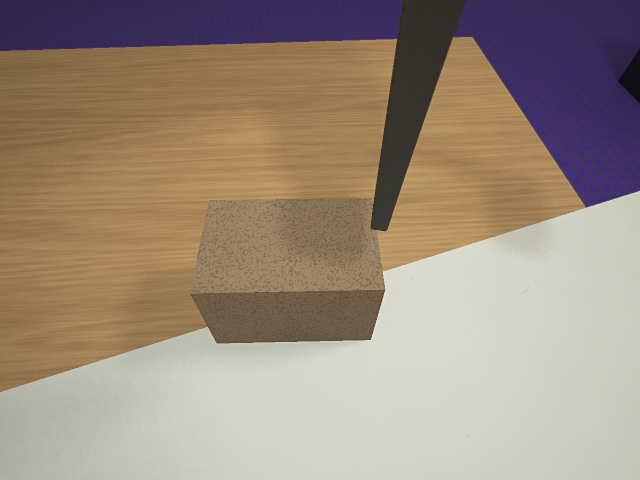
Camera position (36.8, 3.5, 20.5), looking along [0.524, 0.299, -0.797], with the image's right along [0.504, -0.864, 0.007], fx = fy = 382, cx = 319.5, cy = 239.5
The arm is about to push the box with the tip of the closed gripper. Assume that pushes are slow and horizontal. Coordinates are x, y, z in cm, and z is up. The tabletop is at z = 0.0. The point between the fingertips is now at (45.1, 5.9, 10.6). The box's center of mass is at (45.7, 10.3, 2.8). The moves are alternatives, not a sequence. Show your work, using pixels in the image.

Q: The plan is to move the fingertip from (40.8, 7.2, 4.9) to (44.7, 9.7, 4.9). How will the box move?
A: Center of mass: (292, 272)
Path: (287, 366) to (290, 271)
The line of the push goes through the center of mass.
That leaves almost no lever to turn it.
Answer: It slides along with almost no turn.

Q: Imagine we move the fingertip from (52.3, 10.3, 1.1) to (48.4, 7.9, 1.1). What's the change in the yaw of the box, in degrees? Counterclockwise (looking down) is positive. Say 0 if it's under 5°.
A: Center of mass: (292, 272)
Path: (346, 214) to (351, 272)
Looking along the push, its line passes 3.4 cm left of the center of mass.
Pushing on the left turns it clockwise.
Answer: -28

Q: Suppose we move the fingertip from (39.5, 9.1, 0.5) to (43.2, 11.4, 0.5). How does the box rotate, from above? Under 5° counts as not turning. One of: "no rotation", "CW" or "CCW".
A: Center of mass: (292, 272)
Path: (247, 399) to (253, 319)
Looking along the push, its line passes 2.3 cm left of the center of mass.
Pushing on the left turns it clockwise.
Answer: CW
